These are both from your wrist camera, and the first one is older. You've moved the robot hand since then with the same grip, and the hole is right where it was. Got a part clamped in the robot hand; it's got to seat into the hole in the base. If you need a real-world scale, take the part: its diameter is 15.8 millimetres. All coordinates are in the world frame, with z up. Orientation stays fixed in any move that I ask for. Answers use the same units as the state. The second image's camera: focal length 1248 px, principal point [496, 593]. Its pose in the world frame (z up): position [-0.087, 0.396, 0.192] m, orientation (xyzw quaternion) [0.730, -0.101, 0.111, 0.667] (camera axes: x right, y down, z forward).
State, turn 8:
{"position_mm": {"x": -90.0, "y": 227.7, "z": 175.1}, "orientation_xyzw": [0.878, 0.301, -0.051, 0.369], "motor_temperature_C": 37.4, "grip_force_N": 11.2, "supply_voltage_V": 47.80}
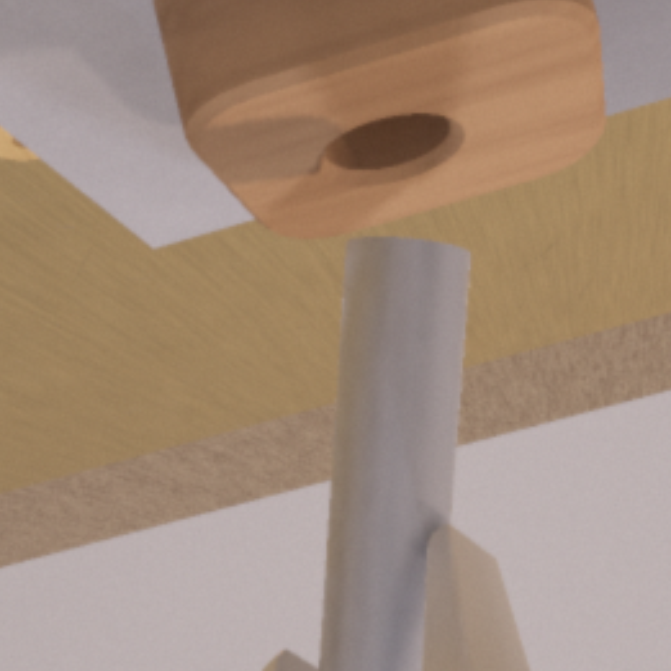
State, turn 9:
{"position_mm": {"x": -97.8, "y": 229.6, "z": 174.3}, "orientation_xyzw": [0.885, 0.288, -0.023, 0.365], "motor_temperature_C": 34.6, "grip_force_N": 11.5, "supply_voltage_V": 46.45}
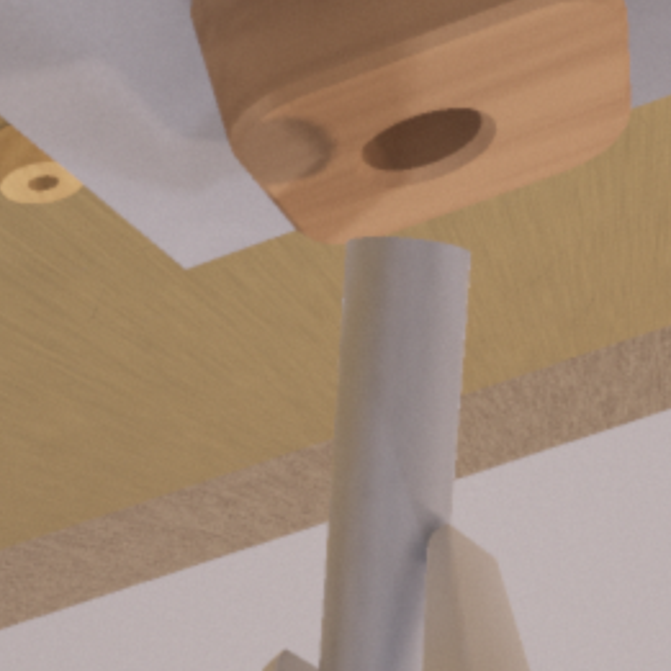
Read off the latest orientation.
[0.885, 0.288, -0.023, 0.365]
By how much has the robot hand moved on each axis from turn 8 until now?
{"x": -7.8, "y": 1.9, "z": -0.8}
